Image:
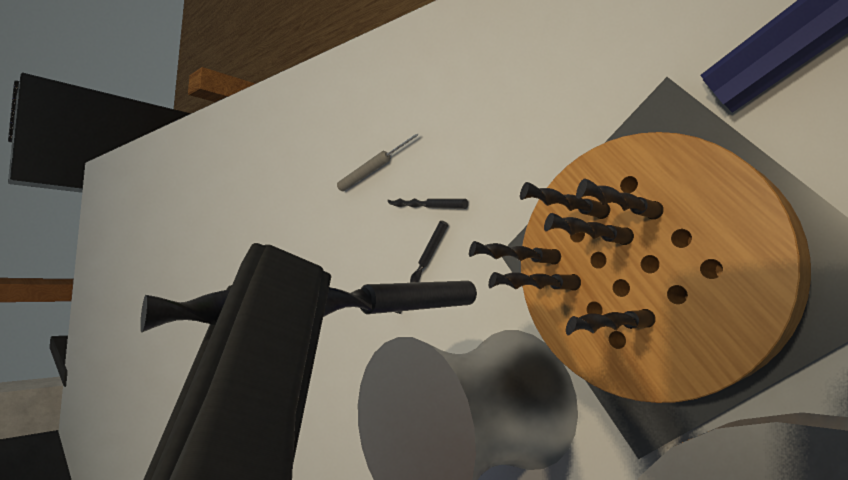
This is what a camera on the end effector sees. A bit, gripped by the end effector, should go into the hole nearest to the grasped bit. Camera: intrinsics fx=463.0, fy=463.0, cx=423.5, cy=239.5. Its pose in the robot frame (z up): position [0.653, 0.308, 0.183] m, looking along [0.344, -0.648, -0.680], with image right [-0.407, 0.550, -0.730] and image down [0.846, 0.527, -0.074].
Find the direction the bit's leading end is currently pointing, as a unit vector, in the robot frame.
[-0.03, -0.02, -1.00]
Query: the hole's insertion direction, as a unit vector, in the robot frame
[0.00, 0.00, -1.00]
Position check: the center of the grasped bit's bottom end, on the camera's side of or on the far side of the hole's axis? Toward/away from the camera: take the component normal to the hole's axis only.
Camera's side
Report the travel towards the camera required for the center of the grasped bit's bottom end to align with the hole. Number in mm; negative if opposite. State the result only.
-1.0
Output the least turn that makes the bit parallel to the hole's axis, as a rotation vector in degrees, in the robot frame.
[1, -2, 0]
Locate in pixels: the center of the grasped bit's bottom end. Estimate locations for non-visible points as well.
(469, 292)
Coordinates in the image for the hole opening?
(621, 287)
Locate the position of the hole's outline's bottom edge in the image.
(621, 296)
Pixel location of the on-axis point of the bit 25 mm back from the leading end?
(381, 298)
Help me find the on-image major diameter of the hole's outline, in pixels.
18
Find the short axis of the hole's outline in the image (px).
17
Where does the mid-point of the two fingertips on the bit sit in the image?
(274, 288)
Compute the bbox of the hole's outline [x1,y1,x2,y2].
[612, 279, 630, 296]
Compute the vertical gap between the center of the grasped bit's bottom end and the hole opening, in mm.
80.0
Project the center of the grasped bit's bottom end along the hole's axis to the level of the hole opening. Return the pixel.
(624, 292)
